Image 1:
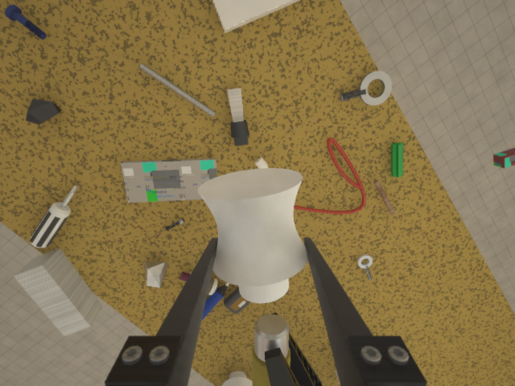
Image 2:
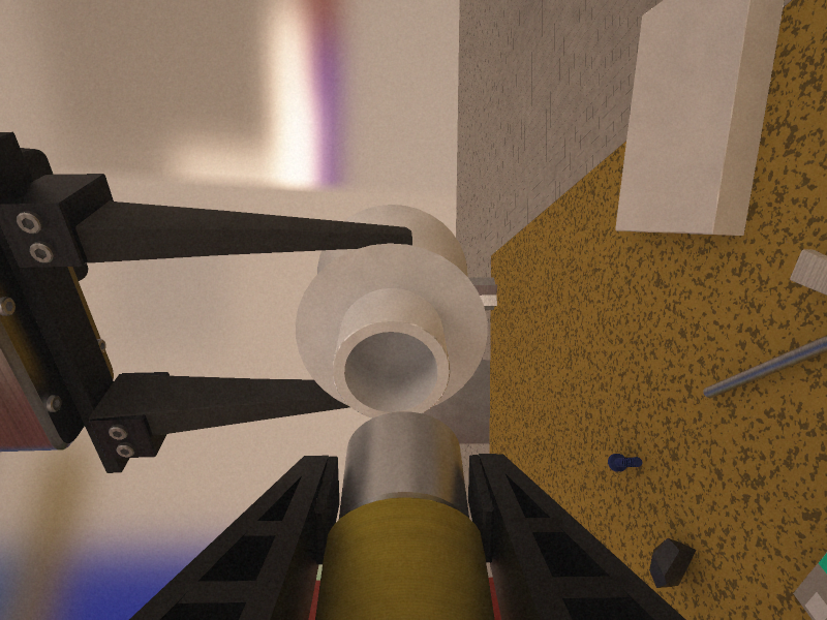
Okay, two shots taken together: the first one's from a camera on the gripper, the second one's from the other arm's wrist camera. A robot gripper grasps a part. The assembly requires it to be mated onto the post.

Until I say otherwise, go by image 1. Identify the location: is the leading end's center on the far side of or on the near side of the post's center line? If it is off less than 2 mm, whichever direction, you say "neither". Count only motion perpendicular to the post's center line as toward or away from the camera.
Near side

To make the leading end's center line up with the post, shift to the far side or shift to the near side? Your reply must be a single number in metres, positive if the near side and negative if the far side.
-0.003

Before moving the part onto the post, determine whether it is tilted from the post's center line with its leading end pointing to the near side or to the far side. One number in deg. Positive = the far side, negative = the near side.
1

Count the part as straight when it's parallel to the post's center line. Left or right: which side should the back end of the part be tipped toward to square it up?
Right

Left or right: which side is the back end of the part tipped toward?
Left

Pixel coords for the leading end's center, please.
(264, 286)

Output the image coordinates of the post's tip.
(271, 324)

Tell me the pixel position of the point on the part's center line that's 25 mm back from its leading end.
(259, 251)

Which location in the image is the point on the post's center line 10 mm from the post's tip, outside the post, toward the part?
(272, 311)

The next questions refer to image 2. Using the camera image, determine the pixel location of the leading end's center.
(391, 373)

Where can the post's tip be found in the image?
(403, 446)

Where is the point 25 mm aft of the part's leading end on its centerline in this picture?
(391, 331)

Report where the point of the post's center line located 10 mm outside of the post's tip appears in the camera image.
(403, 413)

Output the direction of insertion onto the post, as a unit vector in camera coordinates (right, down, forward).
[0.01, 0.54, -0.84]

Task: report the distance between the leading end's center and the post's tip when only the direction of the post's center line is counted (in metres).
0.031

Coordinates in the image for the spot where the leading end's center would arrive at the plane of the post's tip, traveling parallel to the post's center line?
(389, 465)

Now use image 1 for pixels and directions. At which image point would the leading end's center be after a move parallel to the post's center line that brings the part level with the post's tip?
(263, 327)
